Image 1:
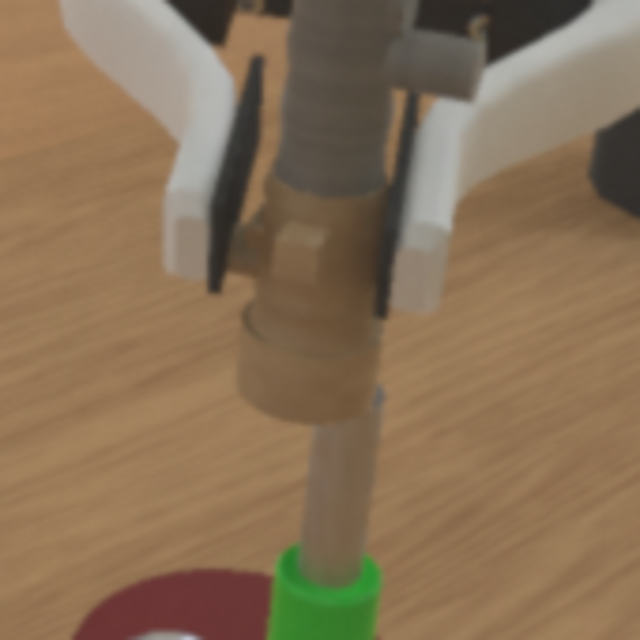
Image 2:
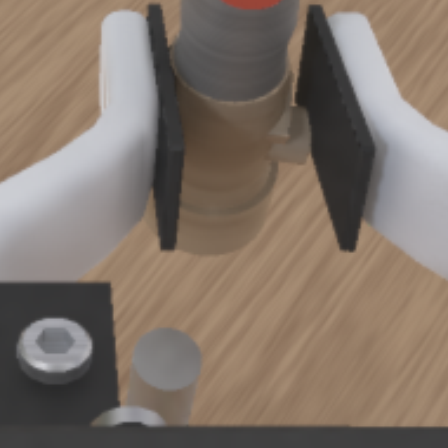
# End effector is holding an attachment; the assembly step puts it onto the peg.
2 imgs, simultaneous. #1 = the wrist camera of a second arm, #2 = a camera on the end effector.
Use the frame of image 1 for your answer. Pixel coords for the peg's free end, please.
(351, 391)

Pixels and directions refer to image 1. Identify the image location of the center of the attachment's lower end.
(304, 388)

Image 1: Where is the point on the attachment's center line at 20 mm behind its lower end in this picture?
(322, 233)

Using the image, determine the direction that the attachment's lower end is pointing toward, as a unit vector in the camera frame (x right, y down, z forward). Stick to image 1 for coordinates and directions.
[-0.04, 0.90, 0.43]

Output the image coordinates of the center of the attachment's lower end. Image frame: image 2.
(202, 202)

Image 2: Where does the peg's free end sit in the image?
(167, 358)

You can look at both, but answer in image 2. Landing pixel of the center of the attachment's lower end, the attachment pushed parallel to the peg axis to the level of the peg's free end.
(194, 243)

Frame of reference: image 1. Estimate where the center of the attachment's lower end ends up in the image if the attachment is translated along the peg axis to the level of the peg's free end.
(297, 456)

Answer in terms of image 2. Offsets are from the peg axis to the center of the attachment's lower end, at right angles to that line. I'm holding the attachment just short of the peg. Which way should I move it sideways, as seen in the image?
Left.

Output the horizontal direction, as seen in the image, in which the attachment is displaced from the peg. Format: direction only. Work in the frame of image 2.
right

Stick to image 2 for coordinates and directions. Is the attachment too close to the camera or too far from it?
Too far

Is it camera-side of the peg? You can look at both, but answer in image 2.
No.
